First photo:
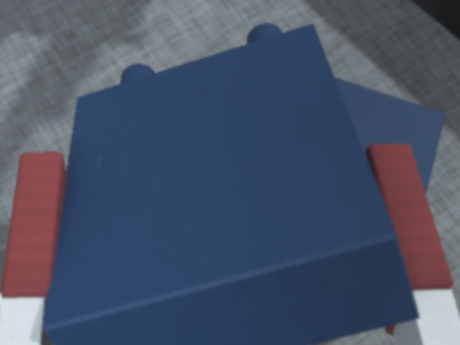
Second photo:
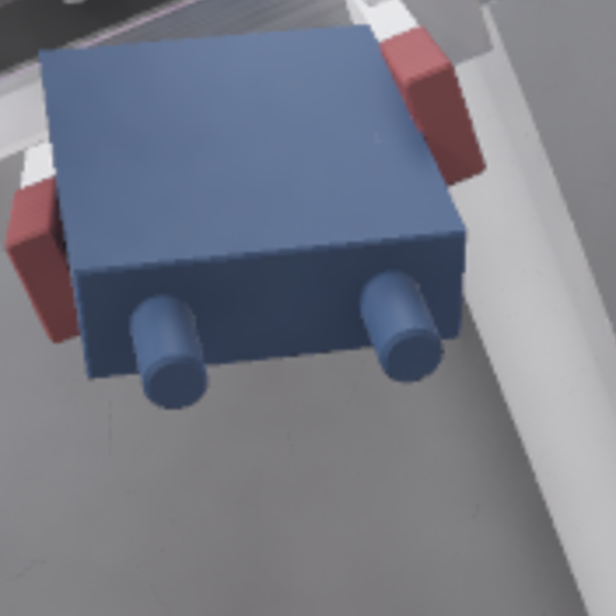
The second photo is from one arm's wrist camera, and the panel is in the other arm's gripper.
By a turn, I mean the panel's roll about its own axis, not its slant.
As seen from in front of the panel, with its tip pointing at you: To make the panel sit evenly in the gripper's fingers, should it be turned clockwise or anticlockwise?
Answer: Anticlockwise
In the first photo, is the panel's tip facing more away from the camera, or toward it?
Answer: Away
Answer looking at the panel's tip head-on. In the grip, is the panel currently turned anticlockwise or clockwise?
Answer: Clockwise
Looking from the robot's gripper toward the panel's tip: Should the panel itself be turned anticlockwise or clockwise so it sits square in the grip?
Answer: Clockwise
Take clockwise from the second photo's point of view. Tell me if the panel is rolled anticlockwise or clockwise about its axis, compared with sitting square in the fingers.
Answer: Clockwise
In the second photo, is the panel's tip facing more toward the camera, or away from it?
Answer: Toward
